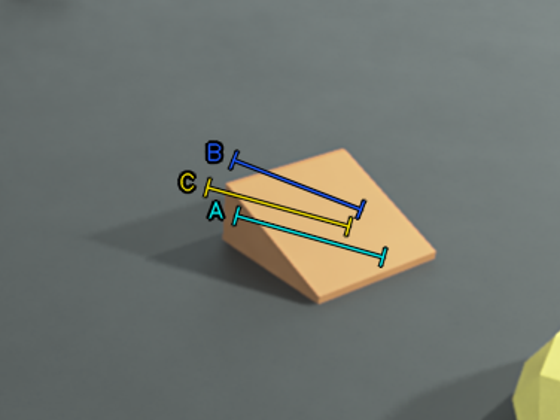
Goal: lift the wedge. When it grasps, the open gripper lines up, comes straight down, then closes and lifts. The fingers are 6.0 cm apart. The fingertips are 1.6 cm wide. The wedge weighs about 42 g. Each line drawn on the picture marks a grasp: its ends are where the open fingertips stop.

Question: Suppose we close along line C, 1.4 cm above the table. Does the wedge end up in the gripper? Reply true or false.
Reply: false
